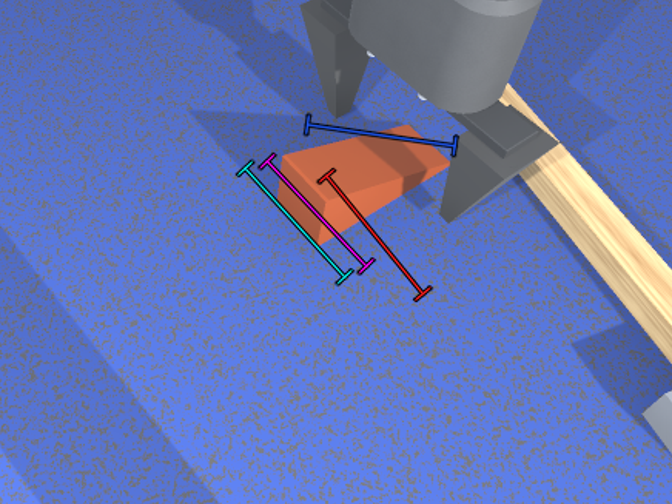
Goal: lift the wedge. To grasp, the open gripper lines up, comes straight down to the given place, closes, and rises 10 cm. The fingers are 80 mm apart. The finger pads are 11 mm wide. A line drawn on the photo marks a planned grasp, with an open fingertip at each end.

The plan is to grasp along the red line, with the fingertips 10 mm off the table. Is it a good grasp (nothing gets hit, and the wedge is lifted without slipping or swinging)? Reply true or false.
false
